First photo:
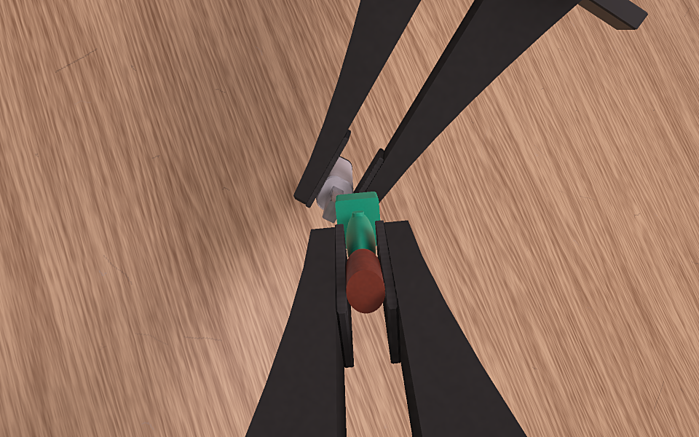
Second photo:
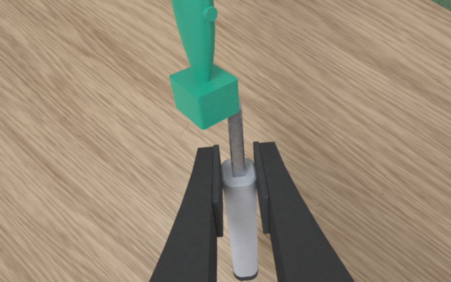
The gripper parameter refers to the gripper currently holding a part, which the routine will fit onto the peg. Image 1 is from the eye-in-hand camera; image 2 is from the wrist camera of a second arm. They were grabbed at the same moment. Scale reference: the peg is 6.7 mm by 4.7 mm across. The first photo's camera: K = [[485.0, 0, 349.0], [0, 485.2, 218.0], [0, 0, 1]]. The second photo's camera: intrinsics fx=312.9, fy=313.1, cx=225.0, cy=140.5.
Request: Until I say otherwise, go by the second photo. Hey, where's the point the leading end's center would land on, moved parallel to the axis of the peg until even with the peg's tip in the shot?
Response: [207, 112]

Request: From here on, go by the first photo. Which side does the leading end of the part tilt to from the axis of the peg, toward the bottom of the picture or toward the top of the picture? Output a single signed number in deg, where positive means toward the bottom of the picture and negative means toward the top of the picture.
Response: 0

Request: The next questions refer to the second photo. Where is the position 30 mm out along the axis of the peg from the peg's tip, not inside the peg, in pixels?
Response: [226, 2]

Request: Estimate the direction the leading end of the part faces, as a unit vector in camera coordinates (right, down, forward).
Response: [0.08, 0.75, 0.66]

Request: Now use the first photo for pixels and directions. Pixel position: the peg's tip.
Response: [332, 212]

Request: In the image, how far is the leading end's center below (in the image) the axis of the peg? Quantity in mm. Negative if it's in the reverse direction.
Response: 1.0

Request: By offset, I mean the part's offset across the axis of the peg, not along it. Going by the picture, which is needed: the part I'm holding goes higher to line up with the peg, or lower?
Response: higher

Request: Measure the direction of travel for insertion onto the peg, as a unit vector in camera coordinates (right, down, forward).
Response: [0.00, -0.23, 0.97]

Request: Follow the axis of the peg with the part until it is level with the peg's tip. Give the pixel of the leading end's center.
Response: [358, 215]

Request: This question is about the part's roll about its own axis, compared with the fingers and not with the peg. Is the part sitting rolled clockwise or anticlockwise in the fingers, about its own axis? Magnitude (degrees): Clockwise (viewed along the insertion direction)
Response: 0°

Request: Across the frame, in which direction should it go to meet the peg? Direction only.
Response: left

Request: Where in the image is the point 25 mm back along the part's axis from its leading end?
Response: [360, 235]

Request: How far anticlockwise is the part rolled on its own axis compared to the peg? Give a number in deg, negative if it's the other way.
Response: 33

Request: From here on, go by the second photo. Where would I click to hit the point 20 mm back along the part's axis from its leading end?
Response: [198, 46]

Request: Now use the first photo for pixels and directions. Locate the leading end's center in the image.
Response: [358, 215]

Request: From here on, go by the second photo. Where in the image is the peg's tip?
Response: [233, 103]

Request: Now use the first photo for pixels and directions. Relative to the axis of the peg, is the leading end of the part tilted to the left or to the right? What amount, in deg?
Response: 0°

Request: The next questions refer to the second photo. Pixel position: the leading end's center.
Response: [207, 109]

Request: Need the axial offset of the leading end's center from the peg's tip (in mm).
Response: 1.1

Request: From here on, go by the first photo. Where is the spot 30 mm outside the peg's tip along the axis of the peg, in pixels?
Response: [328, 235]
